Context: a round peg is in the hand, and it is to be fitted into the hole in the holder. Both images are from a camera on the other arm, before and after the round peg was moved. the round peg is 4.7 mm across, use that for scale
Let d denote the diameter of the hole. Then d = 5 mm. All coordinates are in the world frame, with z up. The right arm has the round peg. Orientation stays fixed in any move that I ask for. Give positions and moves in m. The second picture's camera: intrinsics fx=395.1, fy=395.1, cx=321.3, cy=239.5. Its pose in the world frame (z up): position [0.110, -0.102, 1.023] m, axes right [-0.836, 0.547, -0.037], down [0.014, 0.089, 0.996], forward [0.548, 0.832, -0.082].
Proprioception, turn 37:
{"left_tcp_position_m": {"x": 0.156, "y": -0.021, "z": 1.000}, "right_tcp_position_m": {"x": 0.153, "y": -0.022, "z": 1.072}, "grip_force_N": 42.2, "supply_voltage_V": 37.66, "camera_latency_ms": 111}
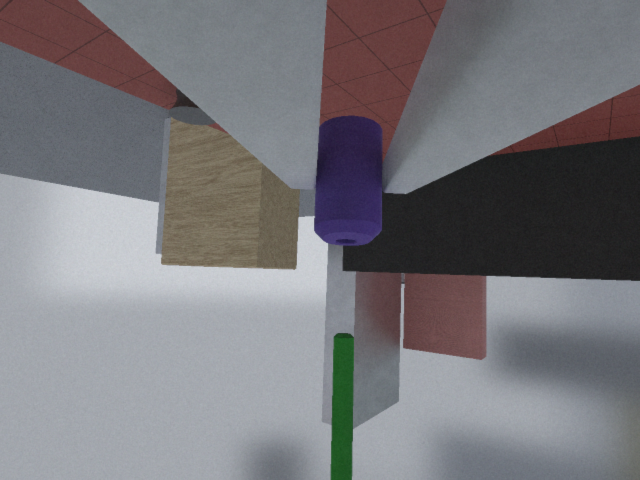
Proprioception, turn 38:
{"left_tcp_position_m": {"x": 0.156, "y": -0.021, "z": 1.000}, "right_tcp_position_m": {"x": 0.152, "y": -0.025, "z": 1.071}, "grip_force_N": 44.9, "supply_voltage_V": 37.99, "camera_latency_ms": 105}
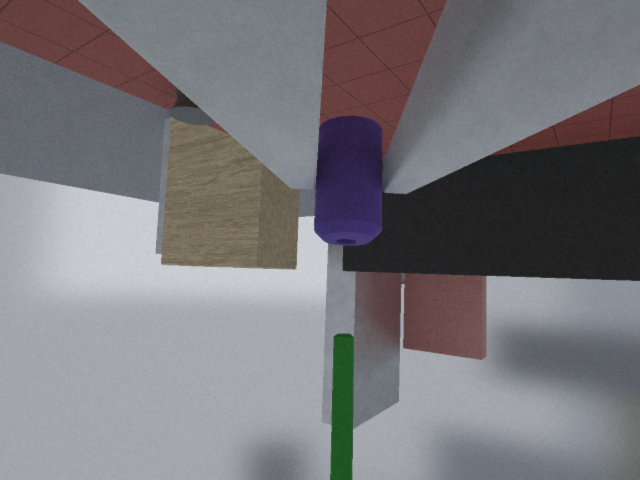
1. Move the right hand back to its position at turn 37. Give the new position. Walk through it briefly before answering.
Now at {"x": 0.152, "y": -0.025, "z": 1.071}
Move by {"x": 0.001, "y": 0.003, "z": 0.001}
x: 0.152 + 0.001 = 0.153
y: -0.025 + 0.003 = -0.022
z: 1.071 + 0.001 = 1.072
Answer: {"x": 0.153, "y": -0.022, "z": 1.072}
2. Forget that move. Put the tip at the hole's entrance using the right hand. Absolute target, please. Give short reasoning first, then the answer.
Now at {"x": 0.152, "y": -0.025, "z": 1.071}
Move by {"x": 0.002, "y": 0.003, "z": -0.021}
x: 0.152 + 0.002 = 0.154
y: -0.025 + 0.003 = -0.022
z: 1.071 - 0.021 = 1.050
Answer: {"x": 0.154, "y": -0.022, "z": 1.050}
